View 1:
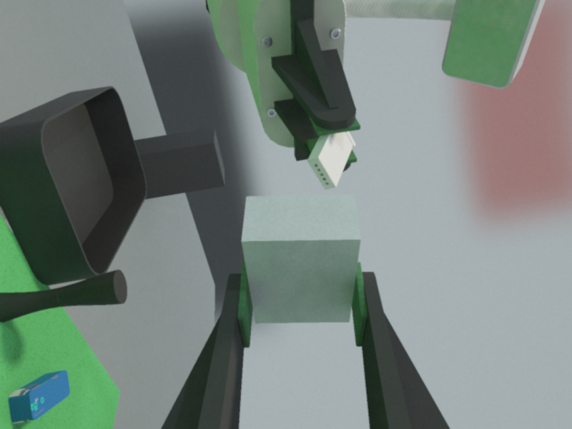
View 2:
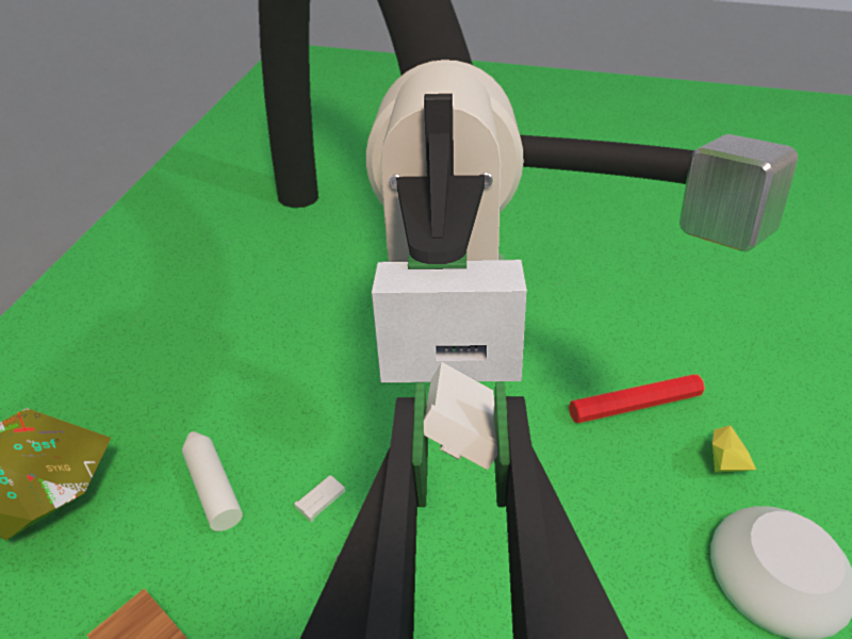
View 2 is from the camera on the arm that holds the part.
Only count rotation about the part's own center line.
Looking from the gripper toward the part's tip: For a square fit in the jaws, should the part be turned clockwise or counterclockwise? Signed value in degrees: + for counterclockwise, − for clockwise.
31.0
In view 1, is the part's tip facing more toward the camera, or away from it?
Toward
